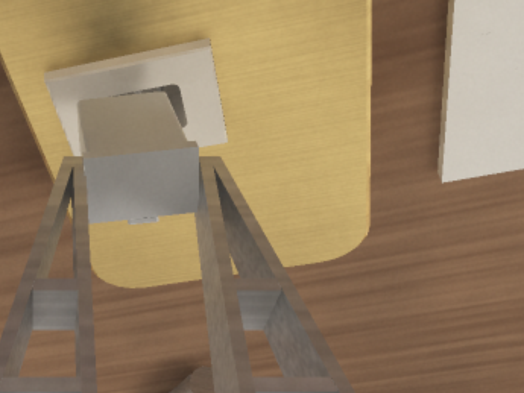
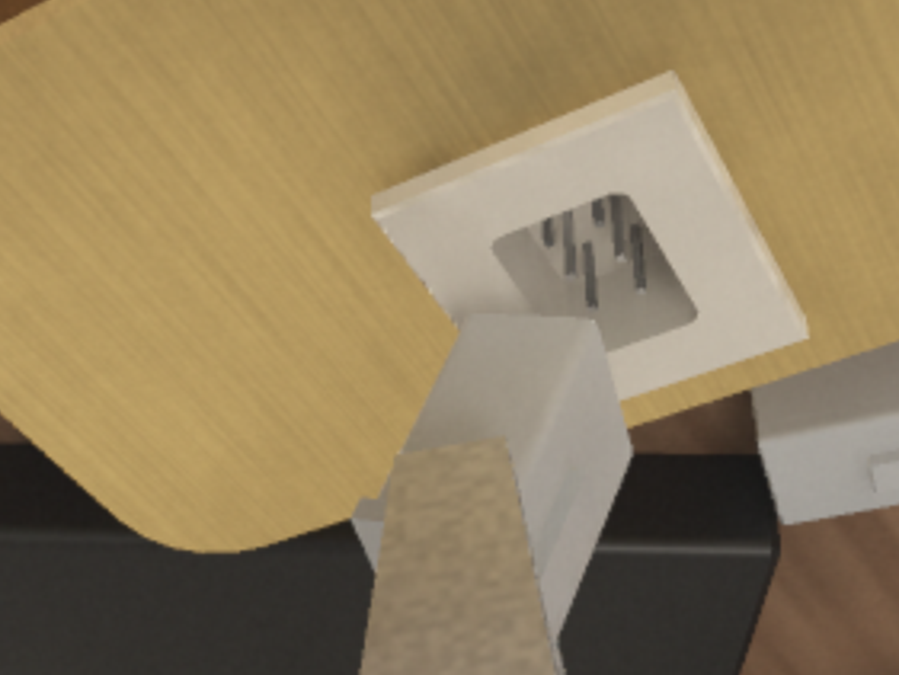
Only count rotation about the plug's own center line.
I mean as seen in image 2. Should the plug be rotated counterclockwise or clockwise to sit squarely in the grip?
clockwise
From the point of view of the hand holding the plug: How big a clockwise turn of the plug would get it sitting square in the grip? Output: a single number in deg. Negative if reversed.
5.5
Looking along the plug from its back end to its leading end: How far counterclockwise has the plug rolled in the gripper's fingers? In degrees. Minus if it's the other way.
5.5
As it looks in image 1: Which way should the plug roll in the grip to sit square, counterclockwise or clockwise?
clockwise
